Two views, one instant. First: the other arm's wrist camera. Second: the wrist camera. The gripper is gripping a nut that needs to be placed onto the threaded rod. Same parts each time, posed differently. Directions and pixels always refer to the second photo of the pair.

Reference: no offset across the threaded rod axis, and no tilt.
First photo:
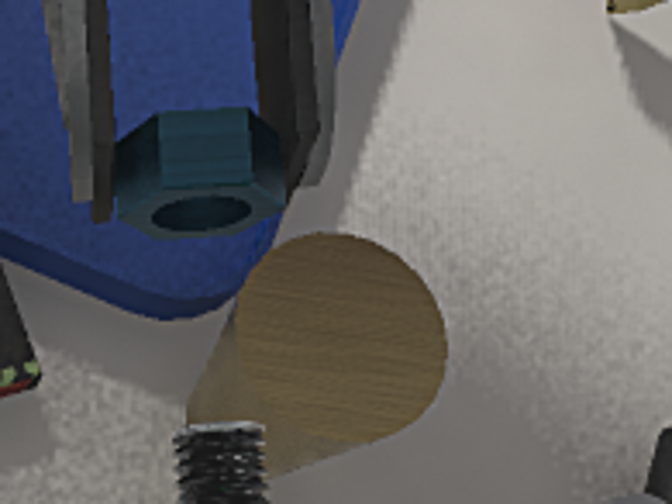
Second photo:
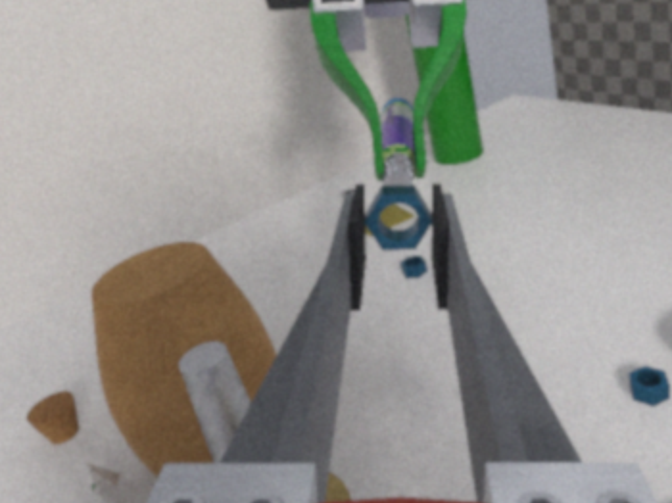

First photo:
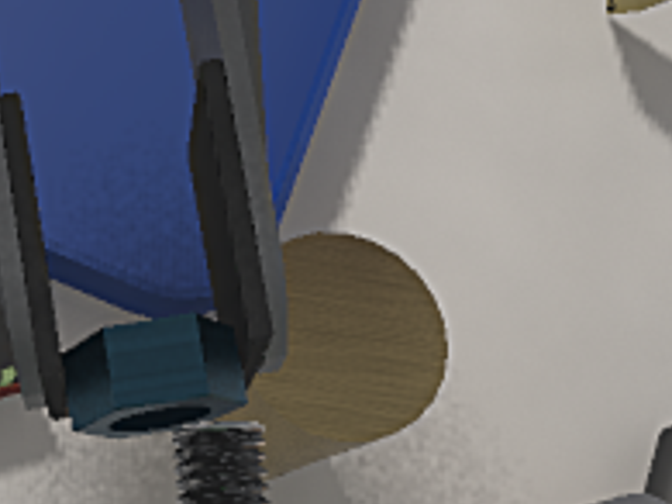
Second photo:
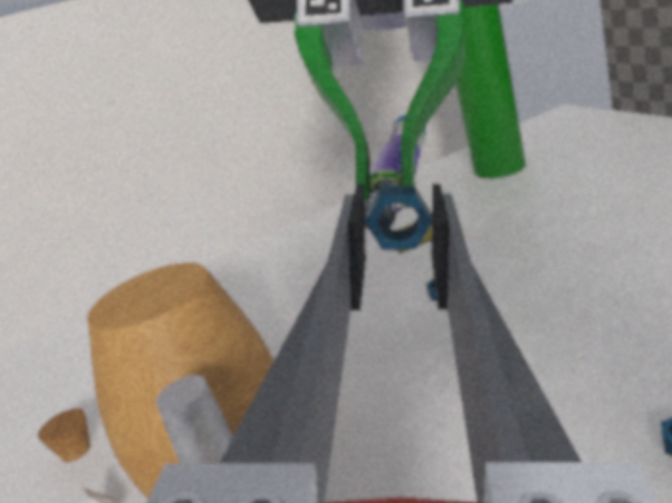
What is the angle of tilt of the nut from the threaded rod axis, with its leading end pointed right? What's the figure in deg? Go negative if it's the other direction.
-5
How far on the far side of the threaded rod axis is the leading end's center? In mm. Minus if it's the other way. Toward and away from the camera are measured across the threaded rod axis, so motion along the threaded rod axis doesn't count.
-4.1
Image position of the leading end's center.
[398, 211]
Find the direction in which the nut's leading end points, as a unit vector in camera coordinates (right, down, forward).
[0.01, -0.32, 0.95]
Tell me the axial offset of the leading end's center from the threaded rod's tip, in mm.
1.0 mm

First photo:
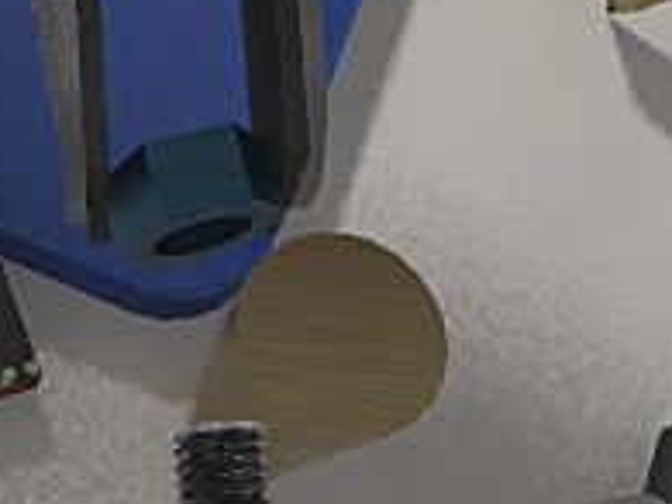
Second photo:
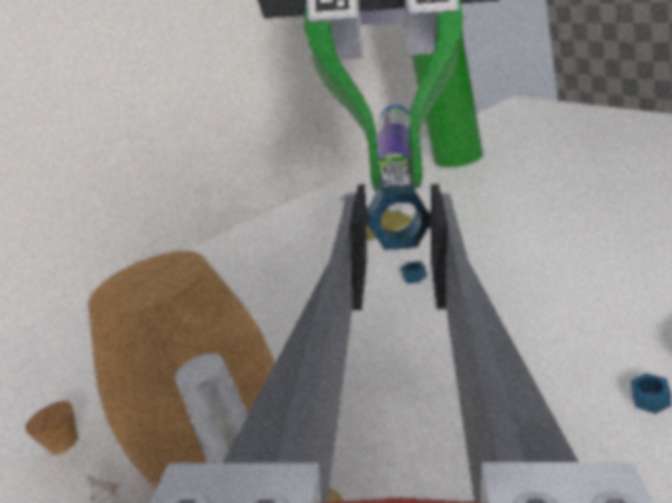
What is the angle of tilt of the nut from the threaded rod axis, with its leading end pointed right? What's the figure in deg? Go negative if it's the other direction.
-10
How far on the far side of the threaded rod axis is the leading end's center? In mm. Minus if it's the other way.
-2.5
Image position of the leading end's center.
[395, 212]
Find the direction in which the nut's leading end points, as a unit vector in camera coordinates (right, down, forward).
[-0.17, -0.30, 0.94]
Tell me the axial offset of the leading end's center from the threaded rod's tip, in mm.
20.4 mm

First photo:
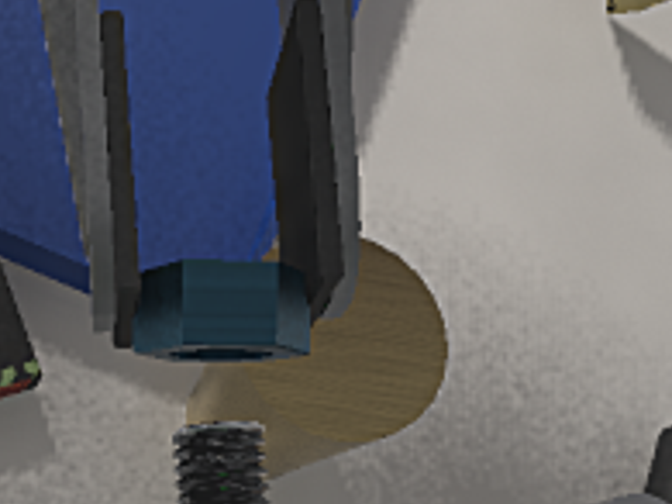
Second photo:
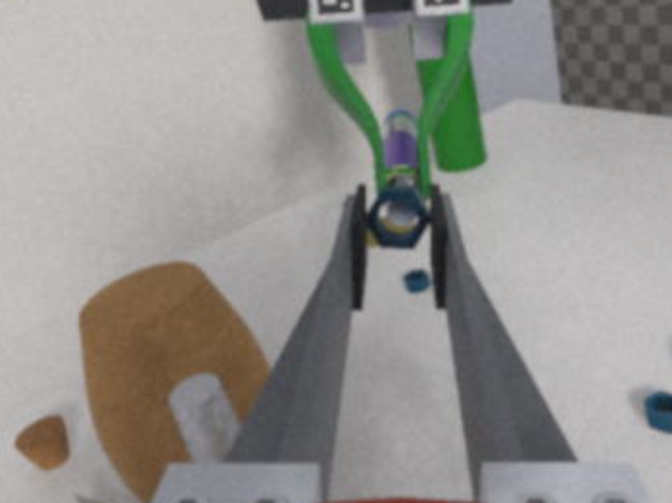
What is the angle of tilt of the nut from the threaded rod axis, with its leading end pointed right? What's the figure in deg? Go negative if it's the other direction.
+4
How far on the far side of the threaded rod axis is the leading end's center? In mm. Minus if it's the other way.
-2.3
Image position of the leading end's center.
[399, 213]
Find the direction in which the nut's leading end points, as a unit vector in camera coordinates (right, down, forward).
[0.08, -0.19, 0.98]
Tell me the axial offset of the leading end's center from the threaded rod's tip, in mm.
7.5 mm
